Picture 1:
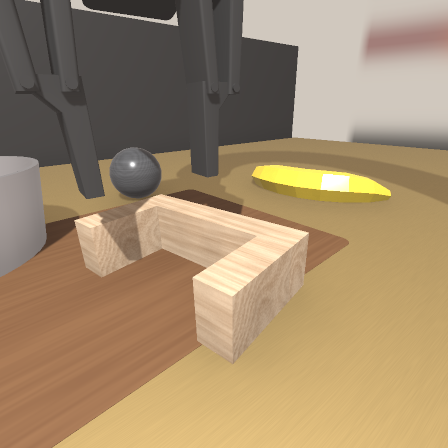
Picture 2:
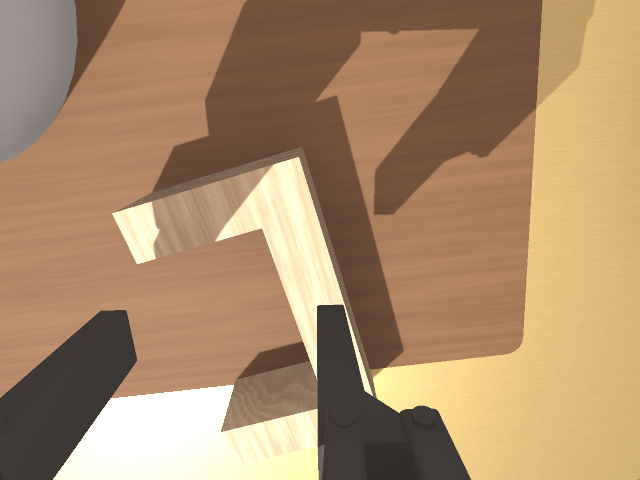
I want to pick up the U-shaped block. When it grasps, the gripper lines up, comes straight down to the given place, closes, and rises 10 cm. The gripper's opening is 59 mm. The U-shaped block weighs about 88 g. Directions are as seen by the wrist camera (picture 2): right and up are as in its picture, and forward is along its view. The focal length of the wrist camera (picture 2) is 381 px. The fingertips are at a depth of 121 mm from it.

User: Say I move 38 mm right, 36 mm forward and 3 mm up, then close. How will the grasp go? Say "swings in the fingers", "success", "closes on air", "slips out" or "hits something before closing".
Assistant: success
